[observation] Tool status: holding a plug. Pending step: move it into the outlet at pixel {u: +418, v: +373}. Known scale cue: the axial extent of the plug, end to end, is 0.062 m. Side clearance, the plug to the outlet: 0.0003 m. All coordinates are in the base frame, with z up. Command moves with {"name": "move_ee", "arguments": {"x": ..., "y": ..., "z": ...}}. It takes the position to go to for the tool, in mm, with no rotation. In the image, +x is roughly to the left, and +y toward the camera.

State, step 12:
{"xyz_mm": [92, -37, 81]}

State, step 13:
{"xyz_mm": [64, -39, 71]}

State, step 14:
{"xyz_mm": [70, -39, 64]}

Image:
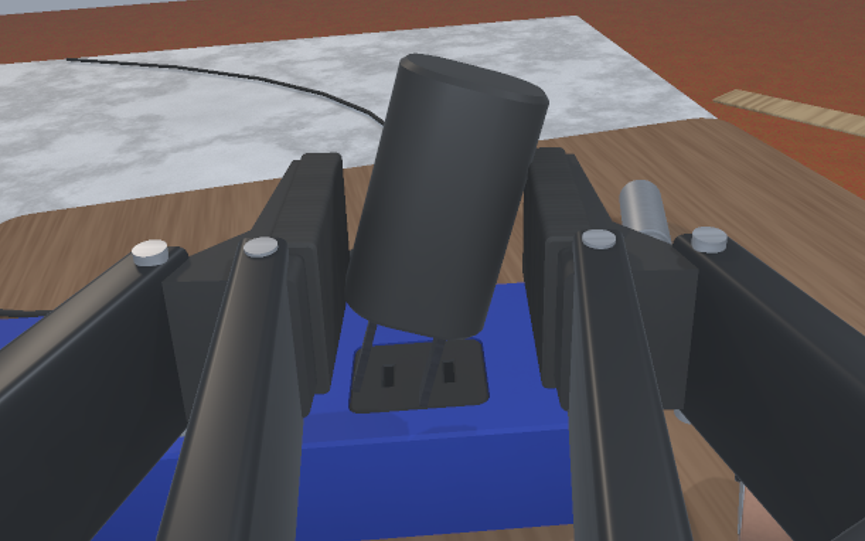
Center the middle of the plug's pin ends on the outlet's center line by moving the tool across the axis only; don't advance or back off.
{"name": "move_ee", "arguments": {"x": 63, "y": -54, "z": 64}}
